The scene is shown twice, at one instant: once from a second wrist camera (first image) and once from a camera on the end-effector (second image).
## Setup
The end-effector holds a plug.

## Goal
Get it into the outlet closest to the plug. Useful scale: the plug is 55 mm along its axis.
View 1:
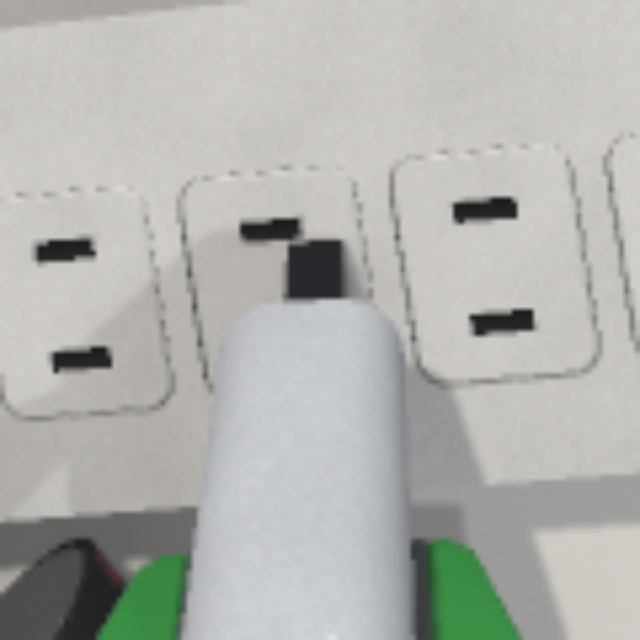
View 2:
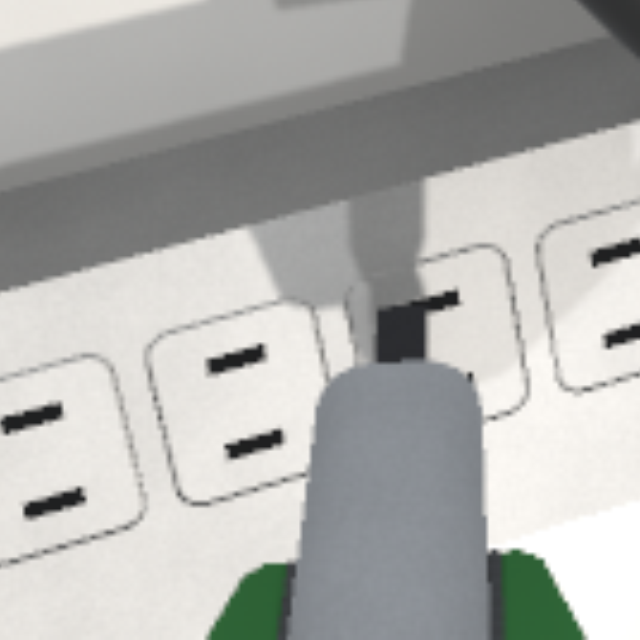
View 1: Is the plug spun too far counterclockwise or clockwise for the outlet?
Clockwise
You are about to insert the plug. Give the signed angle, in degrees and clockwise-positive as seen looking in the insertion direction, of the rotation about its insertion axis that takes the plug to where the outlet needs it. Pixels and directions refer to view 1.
-8.1°
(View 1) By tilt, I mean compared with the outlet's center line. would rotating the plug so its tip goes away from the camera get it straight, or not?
yes
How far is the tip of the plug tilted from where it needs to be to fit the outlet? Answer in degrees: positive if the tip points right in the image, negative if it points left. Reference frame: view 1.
-9.8°
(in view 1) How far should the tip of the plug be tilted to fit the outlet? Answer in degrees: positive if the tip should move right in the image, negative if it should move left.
+9.8°
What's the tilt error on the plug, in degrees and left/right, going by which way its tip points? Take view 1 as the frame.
9.8° left
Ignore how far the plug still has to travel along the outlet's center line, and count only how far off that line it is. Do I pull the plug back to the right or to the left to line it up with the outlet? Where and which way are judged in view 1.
left
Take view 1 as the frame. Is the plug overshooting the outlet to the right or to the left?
right
